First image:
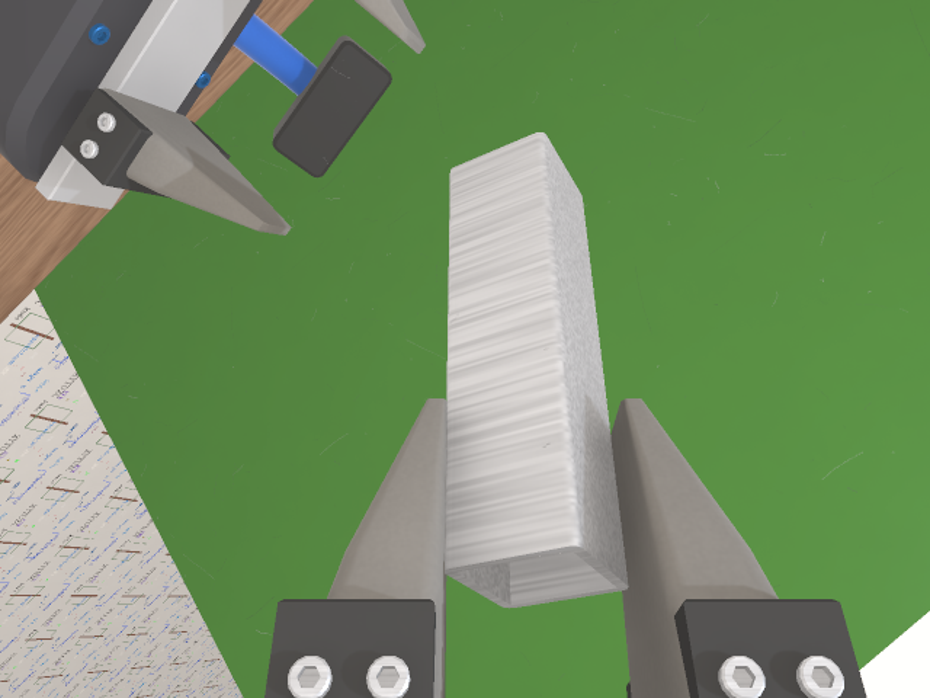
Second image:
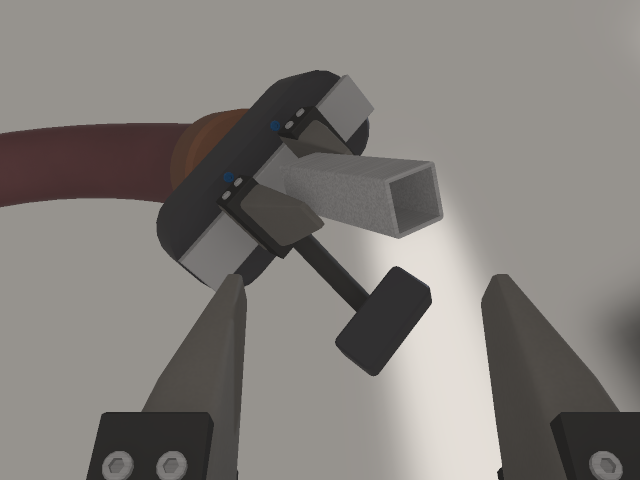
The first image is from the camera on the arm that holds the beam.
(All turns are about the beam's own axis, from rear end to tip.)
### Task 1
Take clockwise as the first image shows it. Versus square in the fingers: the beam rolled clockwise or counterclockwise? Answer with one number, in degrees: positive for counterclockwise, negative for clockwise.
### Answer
29
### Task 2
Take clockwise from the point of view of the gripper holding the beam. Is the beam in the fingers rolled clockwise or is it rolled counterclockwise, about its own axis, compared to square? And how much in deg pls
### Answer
Counterclockwise, 29 degrees
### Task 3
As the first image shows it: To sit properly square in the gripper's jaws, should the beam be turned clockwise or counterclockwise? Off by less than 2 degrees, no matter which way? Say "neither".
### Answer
Clockwise
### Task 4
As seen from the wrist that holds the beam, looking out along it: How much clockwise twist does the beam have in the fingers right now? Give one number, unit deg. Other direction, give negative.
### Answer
-29
